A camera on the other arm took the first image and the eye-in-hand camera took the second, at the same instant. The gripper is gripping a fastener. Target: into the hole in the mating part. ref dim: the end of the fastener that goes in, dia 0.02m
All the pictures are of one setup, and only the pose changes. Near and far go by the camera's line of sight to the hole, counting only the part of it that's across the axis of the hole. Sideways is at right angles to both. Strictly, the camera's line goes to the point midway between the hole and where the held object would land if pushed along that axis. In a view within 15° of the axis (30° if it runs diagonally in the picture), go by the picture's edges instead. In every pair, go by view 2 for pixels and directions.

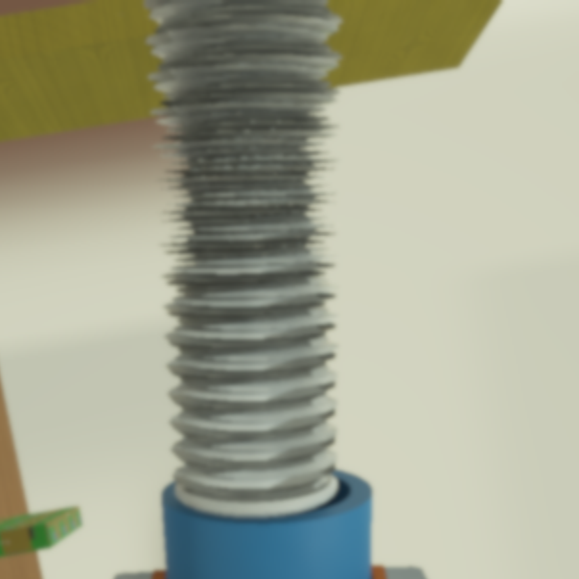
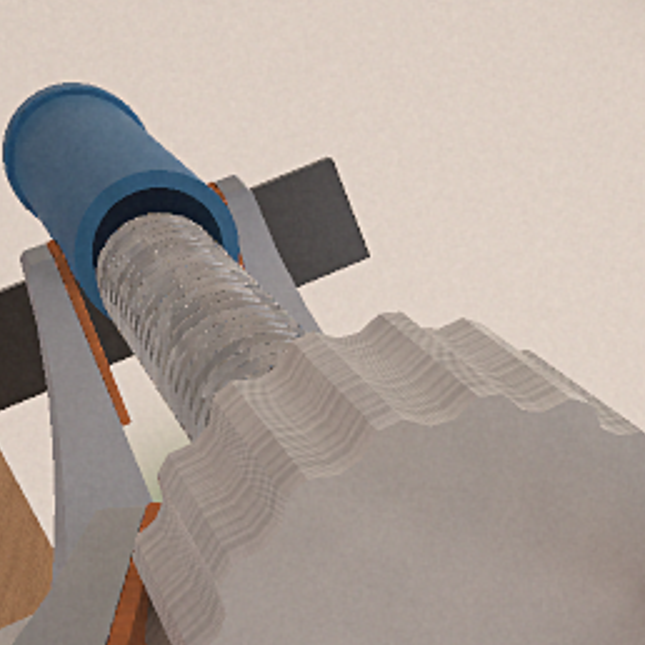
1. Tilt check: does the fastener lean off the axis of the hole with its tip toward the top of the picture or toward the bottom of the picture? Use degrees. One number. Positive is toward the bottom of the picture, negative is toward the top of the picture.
0.0
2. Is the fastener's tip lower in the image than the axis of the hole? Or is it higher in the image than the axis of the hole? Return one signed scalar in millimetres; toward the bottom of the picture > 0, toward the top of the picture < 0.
+3.0
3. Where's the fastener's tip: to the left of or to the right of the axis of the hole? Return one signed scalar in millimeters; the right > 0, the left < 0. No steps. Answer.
-0.6
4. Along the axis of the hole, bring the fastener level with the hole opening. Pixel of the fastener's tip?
(157, 272)

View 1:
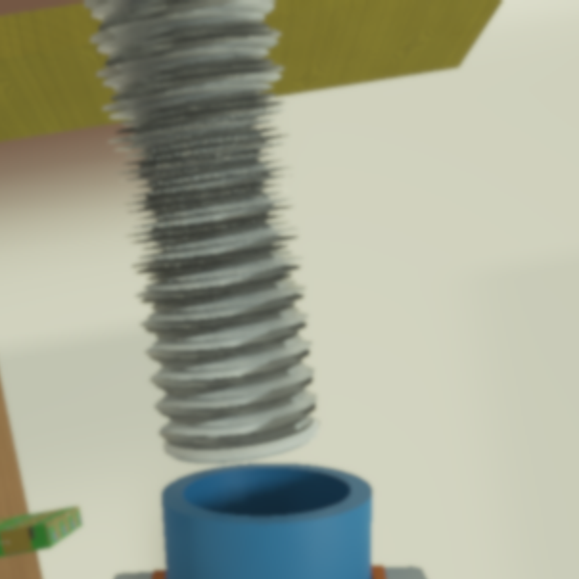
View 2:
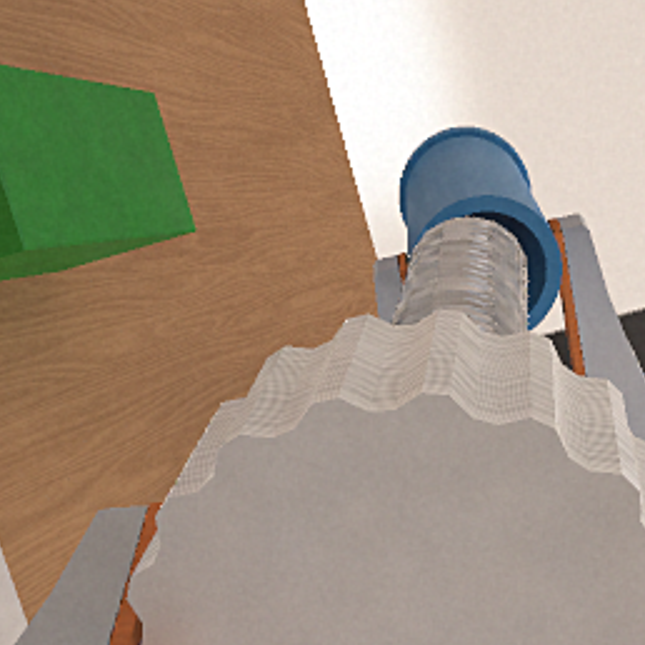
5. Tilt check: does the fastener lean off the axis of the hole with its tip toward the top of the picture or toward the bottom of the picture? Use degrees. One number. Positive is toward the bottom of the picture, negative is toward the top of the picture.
-2.2
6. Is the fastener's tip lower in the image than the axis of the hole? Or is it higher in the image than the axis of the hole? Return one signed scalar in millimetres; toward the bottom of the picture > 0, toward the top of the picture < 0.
-1.2
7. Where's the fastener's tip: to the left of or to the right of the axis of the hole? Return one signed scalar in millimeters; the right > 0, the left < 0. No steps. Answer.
-3.3
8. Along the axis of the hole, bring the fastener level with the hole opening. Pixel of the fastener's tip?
(466, 265)

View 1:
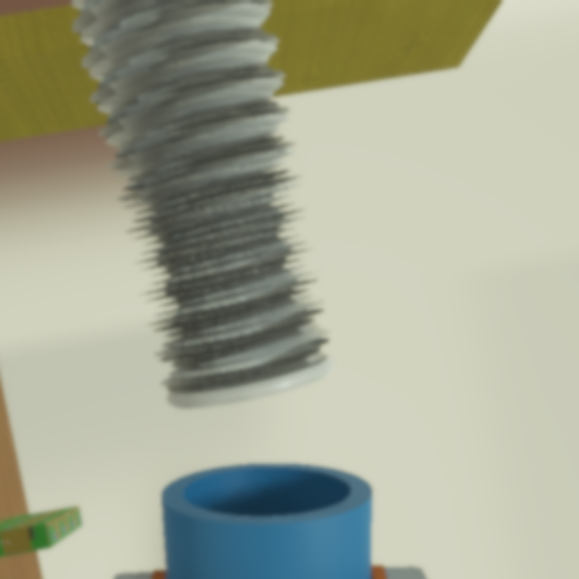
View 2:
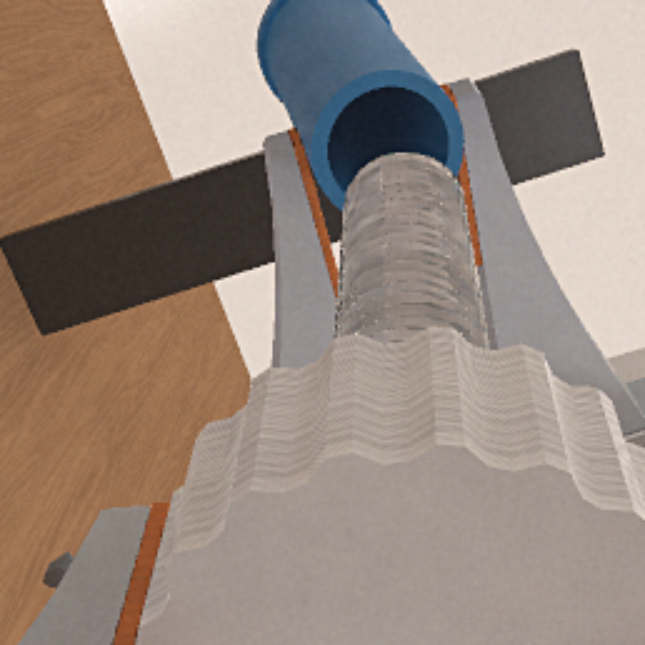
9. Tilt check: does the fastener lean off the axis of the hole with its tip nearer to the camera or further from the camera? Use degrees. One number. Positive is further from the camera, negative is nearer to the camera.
+5.5
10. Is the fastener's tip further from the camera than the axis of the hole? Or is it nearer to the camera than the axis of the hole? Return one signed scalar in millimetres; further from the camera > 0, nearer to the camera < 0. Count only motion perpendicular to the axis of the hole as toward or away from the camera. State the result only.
+4.7
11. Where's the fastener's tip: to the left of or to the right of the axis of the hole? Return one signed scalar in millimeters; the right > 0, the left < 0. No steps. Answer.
-2.9
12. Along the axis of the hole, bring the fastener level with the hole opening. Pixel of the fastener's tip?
(388, 182)

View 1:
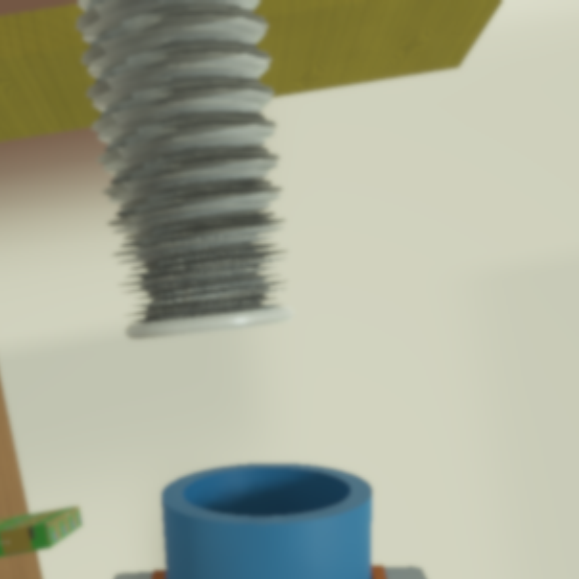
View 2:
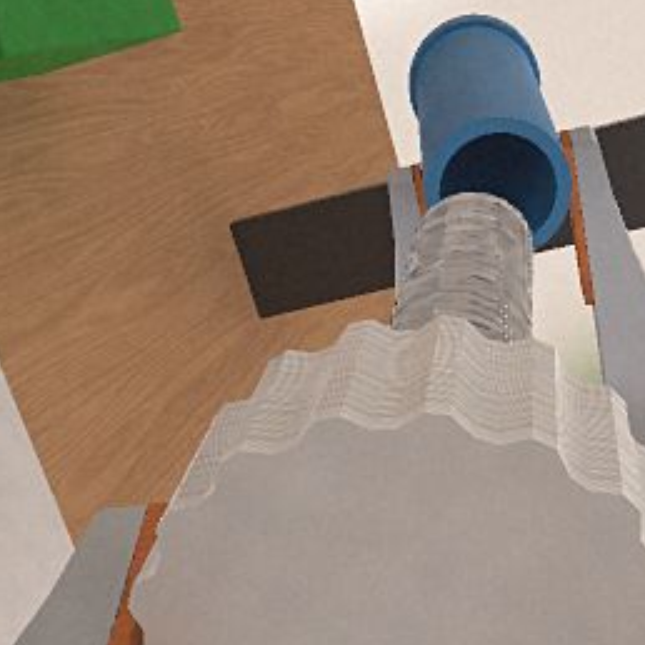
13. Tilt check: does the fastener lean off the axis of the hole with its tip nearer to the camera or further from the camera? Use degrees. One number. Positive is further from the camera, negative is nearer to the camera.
+5.3
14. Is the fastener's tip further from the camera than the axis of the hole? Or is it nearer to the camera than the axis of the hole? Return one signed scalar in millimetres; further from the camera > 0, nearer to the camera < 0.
+1.6
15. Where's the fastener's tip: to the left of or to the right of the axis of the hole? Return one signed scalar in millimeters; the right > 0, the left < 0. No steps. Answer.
-5.9
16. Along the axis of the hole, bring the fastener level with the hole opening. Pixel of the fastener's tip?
(466, 206)
